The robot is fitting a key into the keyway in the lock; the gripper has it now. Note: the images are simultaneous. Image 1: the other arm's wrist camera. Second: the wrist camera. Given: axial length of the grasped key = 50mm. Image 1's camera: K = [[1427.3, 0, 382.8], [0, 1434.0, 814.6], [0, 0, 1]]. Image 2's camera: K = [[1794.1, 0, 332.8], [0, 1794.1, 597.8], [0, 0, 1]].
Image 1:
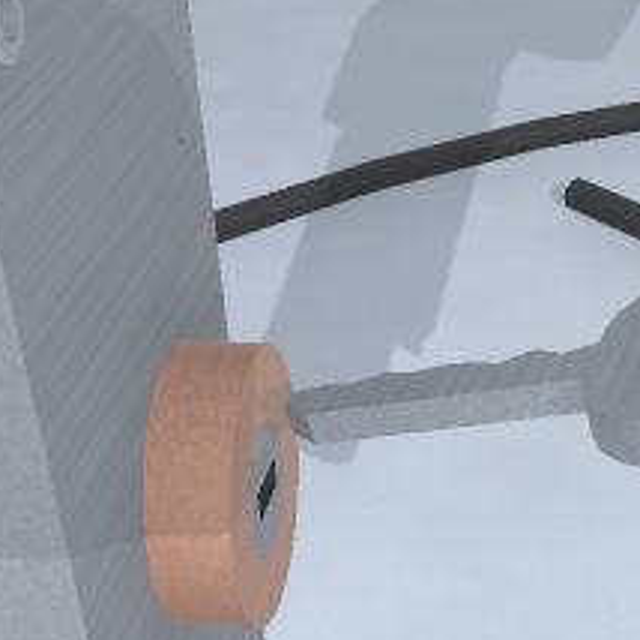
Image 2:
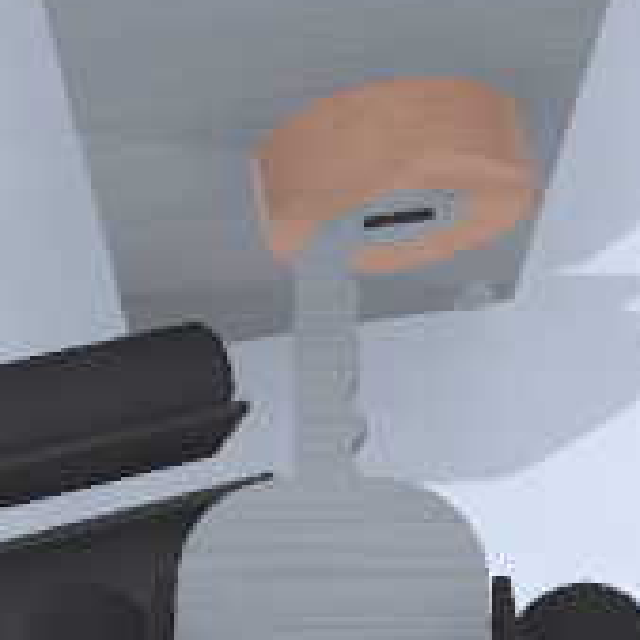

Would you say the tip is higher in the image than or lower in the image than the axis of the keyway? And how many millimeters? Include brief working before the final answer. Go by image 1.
Tip at (292, 413), keyway at (267, 489)
Gap along the axis ≈ 5.1 mm
Pushed straight in, it lands at (233, 410)
Its miss has a component of 76.7 px up in the image
Scale that way ≈ 11.84 px/mm
Offset = 76.7 / 11.84 = 6.5 mm
Final answer: Higher, 6.5 mm
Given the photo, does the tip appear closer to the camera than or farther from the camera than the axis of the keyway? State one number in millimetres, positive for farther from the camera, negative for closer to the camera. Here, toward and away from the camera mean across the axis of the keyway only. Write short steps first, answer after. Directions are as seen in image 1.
Image 1: tip at (292, 413), keyway at (267, 489)
Image 2: tip at (333, 228), keyway at (398, 218)
Let g be the gap along the axis, d the offset away from image 1's camera, and s the offset downward in image 1
s ≈ -6.5 mm
In image 1 it looks 1.9 mm out along the axis: 0.97 g + 0.24 d + 0.01 s = 1.9
In image 2 it looks -5.7 mm across the axis (right is positive): 0.78 d - 0.62 s = -5.7
Solving: g = 5.1 mm, d = -12.5 mm
Final answer: -12.5
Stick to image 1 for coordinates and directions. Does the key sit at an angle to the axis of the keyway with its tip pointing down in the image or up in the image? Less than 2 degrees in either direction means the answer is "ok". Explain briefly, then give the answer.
Tip at (292, 413)
20 mm back along its center line: (521, 383)
If it were straight, that would be at (536, 425)
The difference has a component of 38.6 px up in the image
At about 13.39 px/mm, that's 38.6 / 13.39 = 2.9 mm
Its tail end leans asin(2.9 / 20) = 8° that way, so its tip points down in the image
Final answer: Down
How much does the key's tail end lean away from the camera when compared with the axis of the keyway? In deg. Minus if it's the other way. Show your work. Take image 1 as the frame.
If it were straight, the key would be seen about 77° from end-on
It's seen about 61° from end-on
Its tail end leans 77 - 61 = 16° closer to the camera, so its tip points farther from the camera
Final answer: -16
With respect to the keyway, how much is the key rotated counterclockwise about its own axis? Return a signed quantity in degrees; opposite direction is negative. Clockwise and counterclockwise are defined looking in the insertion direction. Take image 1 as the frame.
0
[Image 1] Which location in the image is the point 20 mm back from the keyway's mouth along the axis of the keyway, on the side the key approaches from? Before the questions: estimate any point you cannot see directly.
(483, 502)
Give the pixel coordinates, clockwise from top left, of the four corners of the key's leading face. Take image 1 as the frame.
(291, 393), (302, 422), (293, 434), (282, 405)
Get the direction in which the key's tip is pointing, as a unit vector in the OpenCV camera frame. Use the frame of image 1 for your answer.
[-0.90, -0.01, 0.44]
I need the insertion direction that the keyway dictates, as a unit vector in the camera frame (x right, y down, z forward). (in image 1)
[-0.98, -0.09, 0.15]
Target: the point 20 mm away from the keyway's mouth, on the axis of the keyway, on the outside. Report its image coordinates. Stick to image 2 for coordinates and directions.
(435, 419)
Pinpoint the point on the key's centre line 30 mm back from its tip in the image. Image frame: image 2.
(333, 529)
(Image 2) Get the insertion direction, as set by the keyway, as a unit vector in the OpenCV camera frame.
[-0.16, -0.97, 0.20]
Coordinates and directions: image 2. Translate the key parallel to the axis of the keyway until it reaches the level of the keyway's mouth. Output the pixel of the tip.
(323, 174)
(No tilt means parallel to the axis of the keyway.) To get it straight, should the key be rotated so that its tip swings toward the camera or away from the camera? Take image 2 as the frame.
Toward the camera
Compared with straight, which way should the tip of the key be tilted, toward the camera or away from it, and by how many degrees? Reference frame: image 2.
Toward the camera, 17°
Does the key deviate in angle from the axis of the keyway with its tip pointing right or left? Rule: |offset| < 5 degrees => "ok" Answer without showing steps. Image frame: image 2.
Right
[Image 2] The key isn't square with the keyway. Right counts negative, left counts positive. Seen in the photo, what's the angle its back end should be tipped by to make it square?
-8°
